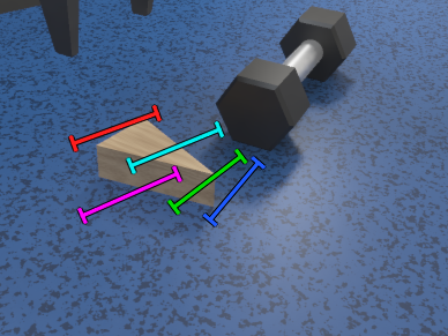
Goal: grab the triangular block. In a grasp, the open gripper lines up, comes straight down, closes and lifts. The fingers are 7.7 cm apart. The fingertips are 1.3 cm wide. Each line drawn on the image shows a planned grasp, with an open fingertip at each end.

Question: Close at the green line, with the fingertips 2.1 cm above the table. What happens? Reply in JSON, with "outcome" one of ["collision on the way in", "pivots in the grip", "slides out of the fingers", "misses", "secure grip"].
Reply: {"outcome": "secure grip"}
